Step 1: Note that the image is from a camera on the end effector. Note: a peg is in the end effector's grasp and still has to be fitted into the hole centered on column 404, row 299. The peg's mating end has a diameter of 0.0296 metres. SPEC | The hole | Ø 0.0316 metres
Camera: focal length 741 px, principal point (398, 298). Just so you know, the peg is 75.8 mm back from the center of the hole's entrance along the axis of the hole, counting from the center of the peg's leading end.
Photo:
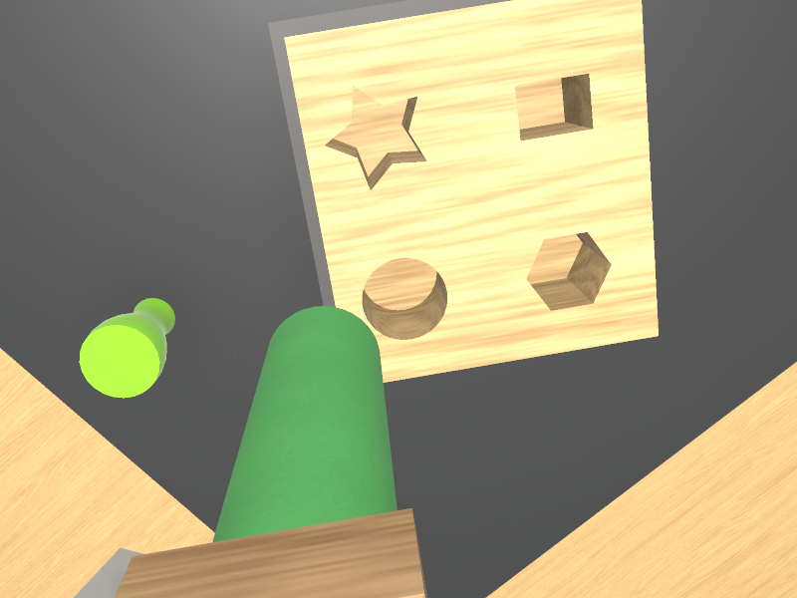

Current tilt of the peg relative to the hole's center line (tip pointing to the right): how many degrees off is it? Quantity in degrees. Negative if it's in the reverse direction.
0

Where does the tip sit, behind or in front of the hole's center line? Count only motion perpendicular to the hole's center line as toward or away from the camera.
in front
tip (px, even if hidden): (324, 356)
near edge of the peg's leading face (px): (319, 311)
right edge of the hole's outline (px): (447, 295)
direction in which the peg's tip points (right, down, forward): [-0.06, -0.30, 0.95]
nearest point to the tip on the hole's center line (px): (425, 383)
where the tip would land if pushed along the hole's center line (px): (330, 279)
